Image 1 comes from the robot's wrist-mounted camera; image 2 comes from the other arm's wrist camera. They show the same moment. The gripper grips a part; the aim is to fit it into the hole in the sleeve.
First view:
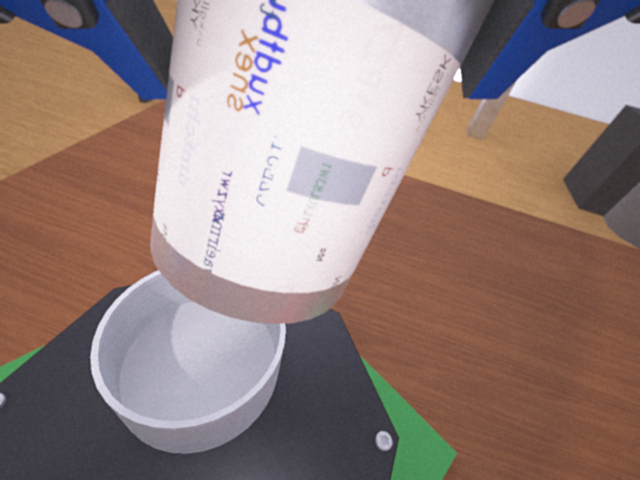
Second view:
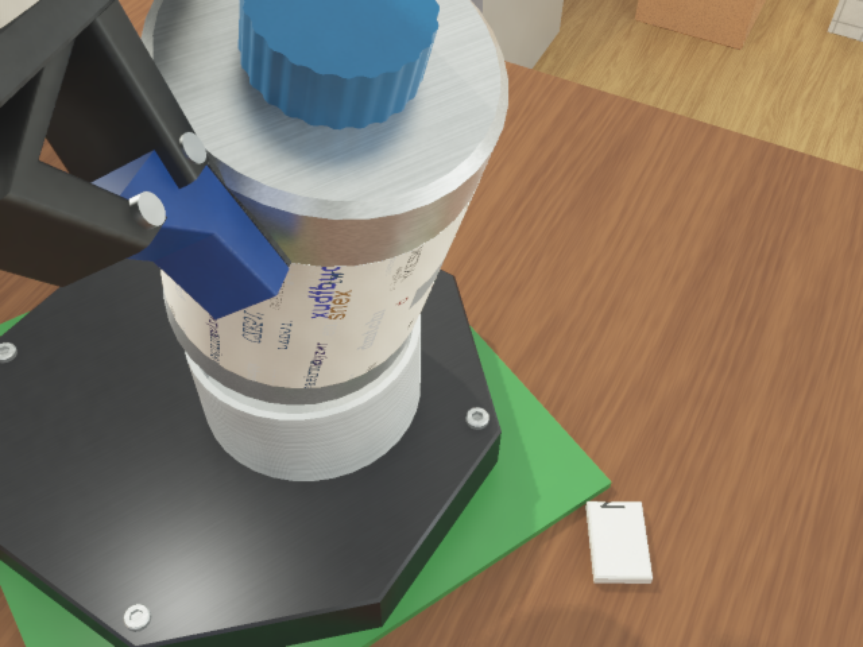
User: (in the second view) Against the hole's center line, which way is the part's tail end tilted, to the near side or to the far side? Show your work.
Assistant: Bottom at (293, 290)
50 mm back along its center line: (313, 172)
If it were straight, that would be at (266, 126)
The difference has a component of 43.1 px to the near side
At about 3.39 px/mm, that's 43.1 / 3.39 = 12.7 mm
Its tail end leans asin(12.7 / 50) = 15° that way, so its bottom points to the far side
Answer: Near side
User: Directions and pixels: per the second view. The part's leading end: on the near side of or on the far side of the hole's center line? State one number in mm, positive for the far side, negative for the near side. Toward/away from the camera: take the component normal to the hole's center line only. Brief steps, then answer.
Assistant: The second view: bottom at (293, 290), hole at (302, 320)
The first view: bottom at (255, 255), hole at (196, 328)
Let g be the gap along the axis, d the offset away from the second view's camera, and s the offset to the right in the second view
s ≈ -1.1 mm
In the second view it looks 7.3 mm out along the axis: 0.63 g + 0.77 d = 7.3
In the first view it looks 20.9 mm across the axis (right is positive): -1.0 d + 0.03 s = 20.9
Solving: g = 37.2 mm, d = -20.9 mm
Answer: -20.9
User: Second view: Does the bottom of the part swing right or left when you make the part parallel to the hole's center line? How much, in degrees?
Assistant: Right, 8°
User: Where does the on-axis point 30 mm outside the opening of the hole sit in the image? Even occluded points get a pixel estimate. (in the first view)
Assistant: (187, 279)
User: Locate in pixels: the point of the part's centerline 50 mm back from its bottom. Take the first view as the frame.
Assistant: (306, 95)
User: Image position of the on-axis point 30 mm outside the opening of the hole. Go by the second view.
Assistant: (291, 247)
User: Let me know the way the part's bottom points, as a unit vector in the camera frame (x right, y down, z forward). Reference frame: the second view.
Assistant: [-0.21, 0.42, 0.88]
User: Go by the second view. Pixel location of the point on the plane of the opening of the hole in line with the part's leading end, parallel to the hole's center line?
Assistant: (308, 380)
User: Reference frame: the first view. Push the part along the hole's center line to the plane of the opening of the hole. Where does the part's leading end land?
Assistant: (252, 317)
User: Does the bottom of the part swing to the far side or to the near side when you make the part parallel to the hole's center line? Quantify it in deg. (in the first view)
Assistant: Far side, 11°
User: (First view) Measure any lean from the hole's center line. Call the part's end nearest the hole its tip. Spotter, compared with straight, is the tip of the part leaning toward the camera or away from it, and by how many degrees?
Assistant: Toward the camera, 11°
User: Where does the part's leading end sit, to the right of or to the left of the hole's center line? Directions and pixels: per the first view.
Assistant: Right
